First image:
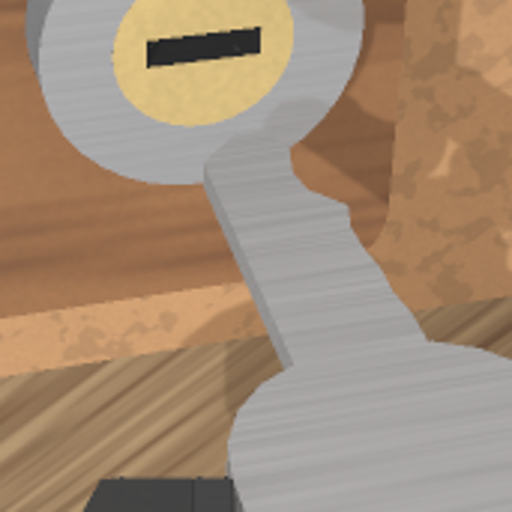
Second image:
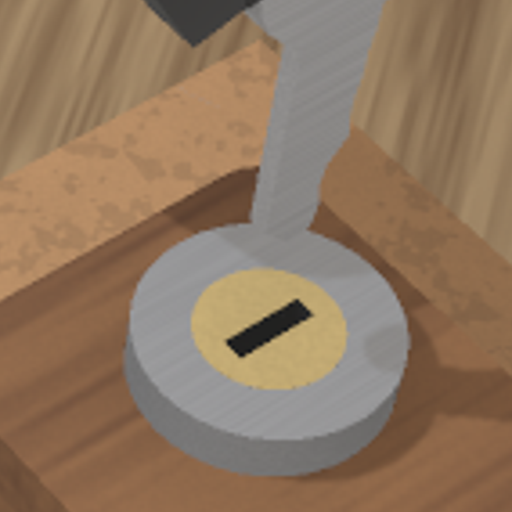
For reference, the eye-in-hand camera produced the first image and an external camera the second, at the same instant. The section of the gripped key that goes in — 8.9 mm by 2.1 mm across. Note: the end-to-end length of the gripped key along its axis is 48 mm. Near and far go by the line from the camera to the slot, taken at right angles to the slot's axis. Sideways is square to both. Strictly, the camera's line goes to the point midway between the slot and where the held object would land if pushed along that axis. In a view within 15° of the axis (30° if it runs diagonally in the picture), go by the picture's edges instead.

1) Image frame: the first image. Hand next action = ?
It's lined up and straight, so slide it straight in.
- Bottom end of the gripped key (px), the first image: (251, 143)
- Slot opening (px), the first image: (204, 47)
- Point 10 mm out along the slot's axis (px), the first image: (237, 114)
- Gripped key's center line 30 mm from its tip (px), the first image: (382, 410)
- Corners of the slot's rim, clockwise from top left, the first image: (146, 40), (261, 26), (260, 53), (146, 68)
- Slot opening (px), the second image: (269, 328)
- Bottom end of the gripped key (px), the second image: (290, 227)
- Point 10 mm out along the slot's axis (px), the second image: (284, 258)
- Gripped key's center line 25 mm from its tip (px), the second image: (334, 21)
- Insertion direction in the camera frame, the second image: [-0.03, 0.54, 0.84]
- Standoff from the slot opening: 14.1 mm
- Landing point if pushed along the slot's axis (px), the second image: (268, 328)
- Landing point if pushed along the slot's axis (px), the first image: (203, 46)
